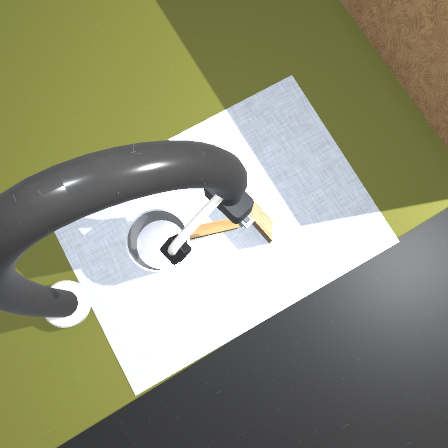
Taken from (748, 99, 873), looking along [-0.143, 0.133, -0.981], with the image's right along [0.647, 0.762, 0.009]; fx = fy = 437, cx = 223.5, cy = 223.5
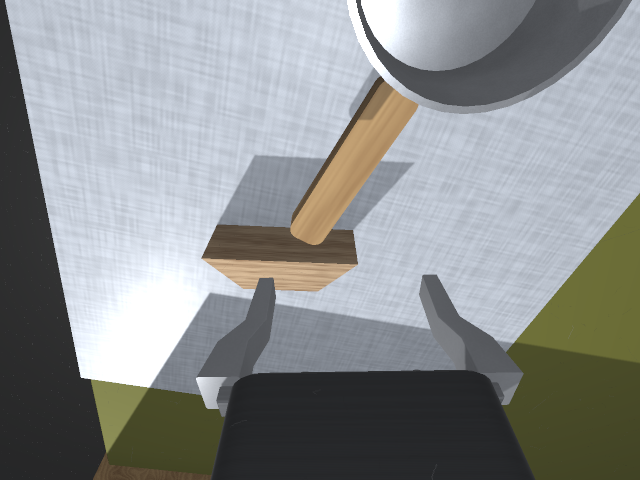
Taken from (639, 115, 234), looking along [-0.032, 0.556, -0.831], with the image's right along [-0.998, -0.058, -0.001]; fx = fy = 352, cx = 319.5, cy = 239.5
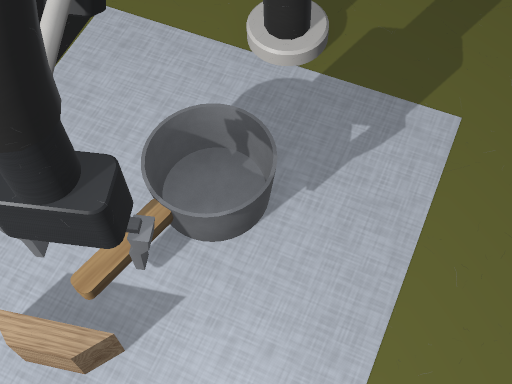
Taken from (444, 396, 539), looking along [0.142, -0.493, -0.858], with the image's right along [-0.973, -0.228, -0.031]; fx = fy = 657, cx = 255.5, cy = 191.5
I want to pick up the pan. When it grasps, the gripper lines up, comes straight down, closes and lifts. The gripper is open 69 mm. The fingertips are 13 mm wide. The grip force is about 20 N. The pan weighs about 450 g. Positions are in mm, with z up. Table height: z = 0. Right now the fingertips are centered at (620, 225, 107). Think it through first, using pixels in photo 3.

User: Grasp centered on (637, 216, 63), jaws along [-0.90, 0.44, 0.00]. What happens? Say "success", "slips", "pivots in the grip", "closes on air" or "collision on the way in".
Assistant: Open fingertips: (60, 240) and (120, 290)
Their height above the table: 63 mm
Way in: clear.
Between the pads: nothing. They close 7 mm short of it.
Answer: closes on air
